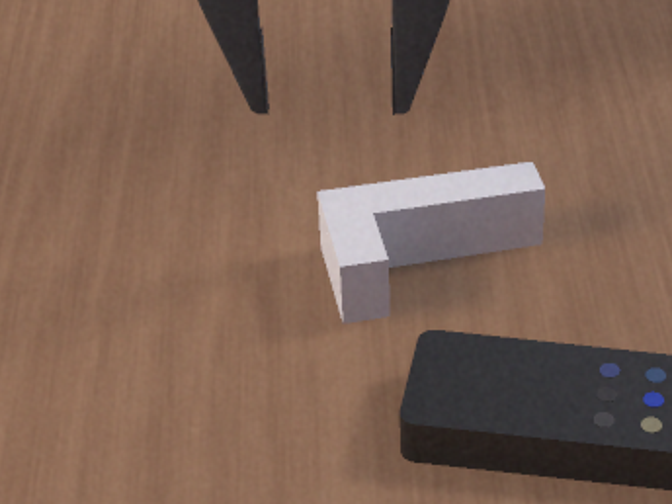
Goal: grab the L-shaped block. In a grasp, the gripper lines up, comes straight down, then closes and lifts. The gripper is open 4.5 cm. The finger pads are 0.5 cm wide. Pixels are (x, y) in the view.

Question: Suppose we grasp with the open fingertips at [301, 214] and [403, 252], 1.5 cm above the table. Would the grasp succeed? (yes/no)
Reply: yes
